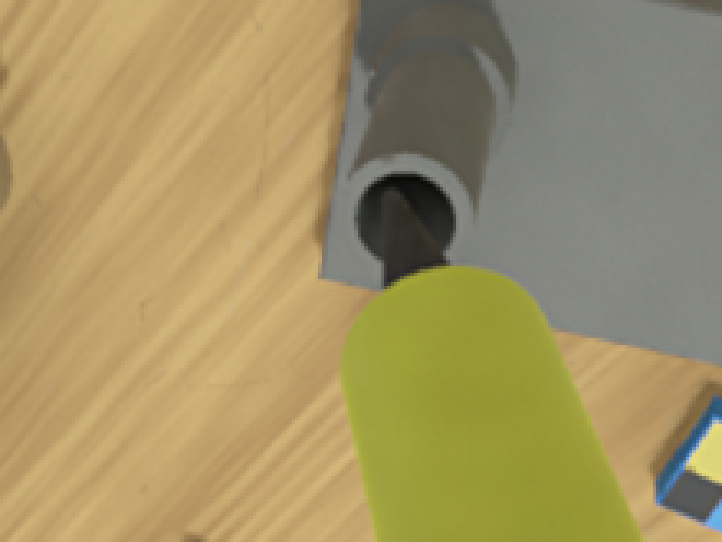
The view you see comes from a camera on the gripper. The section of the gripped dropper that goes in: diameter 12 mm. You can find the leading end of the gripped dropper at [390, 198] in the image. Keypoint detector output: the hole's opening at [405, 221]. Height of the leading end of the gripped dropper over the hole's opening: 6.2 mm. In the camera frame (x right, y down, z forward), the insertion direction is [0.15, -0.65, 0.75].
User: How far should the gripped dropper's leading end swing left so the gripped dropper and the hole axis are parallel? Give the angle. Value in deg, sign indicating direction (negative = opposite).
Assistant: -16

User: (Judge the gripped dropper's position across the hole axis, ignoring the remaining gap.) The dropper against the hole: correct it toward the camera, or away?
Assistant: away

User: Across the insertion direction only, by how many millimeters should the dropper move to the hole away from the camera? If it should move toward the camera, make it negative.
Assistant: +5.1 mm

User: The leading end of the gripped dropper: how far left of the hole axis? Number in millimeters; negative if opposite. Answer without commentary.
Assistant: 2.5
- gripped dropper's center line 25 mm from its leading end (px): [426, 306]
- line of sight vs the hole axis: 25°
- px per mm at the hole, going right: 8.2
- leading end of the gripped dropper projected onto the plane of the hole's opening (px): [397, 177]
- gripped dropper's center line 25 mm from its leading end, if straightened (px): [359, 298]
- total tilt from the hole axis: 16°
